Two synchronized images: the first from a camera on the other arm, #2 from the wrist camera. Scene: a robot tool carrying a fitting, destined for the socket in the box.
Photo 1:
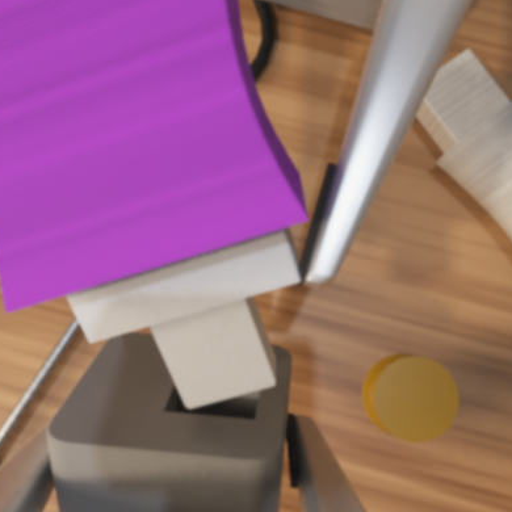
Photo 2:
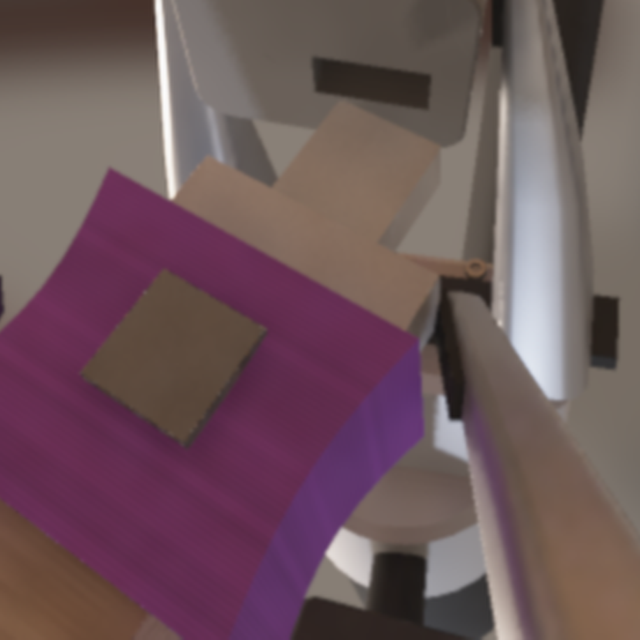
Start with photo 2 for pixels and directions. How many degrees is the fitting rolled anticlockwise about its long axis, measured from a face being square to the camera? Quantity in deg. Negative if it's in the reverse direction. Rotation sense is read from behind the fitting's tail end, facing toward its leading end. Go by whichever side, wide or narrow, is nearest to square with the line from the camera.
21

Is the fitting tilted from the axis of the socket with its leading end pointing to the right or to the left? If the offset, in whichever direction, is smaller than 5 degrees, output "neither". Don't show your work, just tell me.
Right

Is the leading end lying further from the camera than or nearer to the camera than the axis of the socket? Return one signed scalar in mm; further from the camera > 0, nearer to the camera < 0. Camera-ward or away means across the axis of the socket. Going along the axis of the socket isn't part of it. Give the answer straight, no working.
2.9

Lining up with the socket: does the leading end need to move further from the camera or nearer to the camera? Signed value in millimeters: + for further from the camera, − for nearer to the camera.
-2.9

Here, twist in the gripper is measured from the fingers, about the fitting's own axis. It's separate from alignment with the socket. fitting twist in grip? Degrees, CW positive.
-9°

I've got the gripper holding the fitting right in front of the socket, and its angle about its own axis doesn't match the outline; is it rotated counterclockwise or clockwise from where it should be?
It's rotated 4° counterclockwise from where it should be.

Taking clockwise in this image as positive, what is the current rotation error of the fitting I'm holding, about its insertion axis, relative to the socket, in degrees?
-4°
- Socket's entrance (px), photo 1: (213, 400)
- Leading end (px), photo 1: (233, 384)
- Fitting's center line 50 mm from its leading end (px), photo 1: (115, 93)
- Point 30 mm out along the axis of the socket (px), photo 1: (214, 248)
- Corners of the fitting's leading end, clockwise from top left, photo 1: (195, 384), (274, 362), (274, 385), (189, 408)
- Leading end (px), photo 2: (391, 139)
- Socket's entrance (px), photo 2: (371, 83)
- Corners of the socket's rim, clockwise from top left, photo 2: (311, 56), (431, 74), (428, 110), (314, 92)
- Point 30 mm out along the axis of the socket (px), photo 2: (324, 283)
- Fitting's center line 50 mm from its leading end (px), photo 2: (162, 458)
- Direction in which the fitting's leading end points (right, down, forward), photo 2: [0.53, -0.69, 0.49]
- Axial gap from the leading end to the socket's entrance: 6.3 mm
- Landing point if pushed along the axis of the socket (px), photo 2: (399, 101)
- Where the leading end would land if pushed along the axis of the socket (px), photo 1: (232, 413)

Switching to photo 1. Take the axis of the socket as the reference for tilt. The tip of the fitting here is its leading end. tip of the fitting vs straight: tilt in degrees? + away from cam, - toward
-4°

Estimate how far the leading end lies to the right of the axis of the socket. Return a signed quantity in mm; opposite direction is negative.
3.6

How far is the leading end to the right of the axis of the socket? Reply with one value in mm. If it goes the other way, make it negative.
3.6

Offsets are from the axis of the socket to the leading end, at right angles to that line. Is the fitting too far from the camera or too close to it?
Too close to the camera, by 3.9 mm.

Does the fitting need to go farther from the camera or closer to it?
Farther from the camera, by 3.9 mm.
